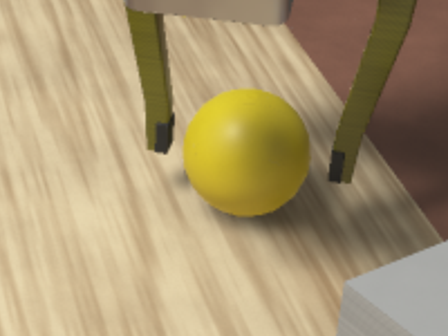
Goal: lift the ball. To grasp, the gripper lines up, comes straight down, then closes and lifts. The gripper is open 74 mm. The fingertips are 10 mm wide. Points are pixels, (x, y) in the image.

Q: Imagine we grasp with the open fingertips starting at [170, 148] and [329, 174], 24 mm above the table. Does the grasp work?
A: Yes.
